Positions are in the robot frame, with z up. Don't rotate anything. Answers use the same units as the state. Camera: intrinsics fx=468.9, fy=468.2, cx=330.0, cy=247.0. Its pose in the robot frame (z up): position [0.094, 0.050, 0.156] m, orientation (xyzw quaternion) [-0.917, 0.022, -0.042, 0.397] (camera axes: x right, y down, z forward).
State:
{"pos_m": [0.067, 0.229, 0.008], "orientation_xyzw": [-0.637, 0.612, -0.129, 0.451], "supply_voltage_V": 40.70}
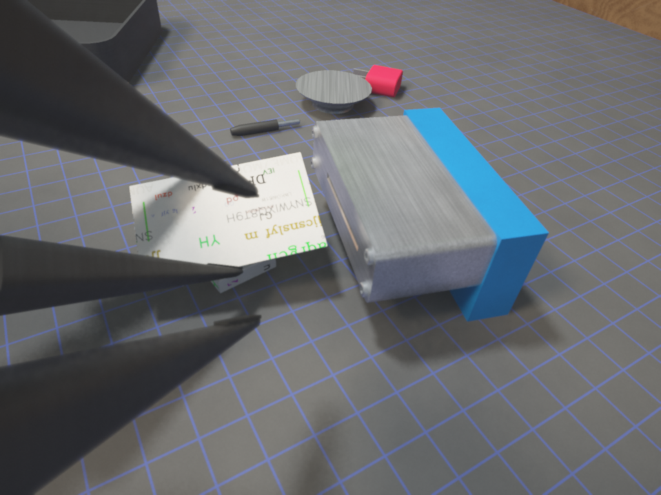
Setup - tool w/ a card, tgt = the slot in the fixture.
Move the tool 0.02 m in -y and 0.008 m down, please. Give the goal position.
[0.067, 0.209, 0.000]
